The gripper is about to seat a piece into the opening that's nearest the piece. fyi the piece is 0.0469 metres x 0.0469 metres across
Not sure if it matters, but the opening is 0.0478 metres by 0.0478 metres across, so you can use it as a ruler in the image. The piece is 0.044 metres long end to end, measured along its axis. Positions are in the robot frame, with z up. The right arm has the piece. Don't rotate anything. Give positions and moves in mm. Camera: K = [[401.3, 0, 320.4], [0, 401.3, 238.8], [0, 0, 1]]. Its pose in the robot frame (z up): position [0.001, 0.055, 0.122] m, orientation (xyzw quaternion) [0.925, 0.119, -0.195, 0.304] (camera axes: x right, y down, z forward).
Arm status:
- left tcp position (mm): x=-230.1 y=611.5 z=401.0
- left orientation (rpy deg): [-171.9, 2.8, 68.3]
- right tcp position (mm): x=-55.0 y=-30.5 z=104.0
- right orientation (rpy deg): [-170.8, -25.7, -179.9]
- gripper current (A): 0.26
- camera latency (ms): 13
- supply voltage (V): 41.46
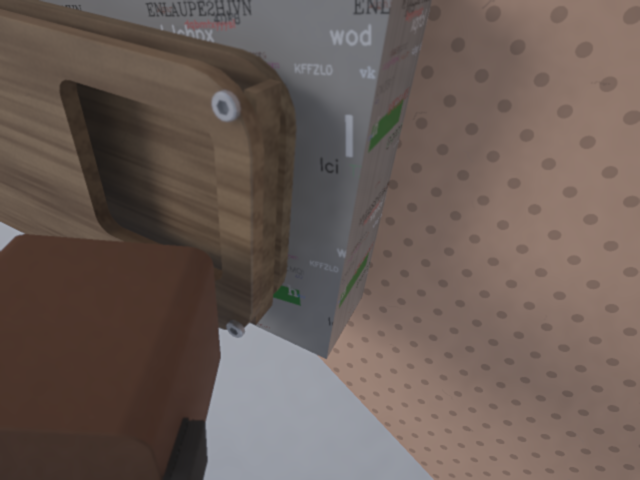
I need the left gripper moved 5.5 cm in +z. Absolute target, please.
x=-230.1 y=611.5 z=456.0
